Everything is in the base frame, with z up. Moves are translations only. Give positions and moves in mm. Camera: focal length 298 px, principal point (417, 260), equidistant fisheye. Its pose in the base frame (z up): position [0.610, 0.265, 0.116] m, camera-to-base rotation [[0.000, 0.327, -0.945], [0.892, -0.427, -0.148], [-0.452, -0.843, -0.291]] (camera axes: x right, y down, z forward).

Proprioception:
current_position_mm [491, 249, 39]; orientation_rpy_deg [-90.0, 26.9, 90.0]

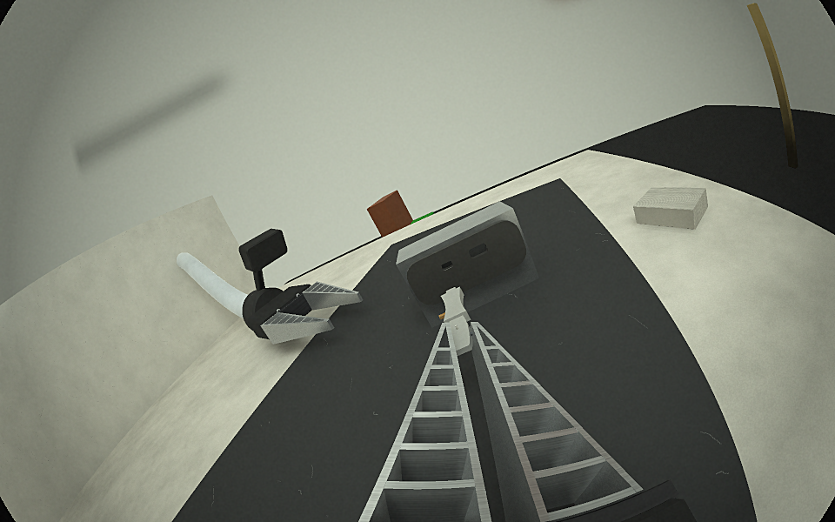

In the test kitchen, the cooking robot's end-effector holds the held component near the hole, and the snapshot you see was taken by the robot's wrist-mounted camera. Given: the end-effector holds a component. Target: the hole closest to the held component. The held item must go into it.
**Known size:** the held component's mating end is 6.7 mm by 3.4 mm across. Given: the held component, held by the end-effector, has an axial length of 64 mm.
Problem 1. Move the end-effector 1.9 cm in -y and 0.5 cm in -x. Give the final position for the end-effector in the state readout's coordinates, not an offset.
[486, 230, 39]
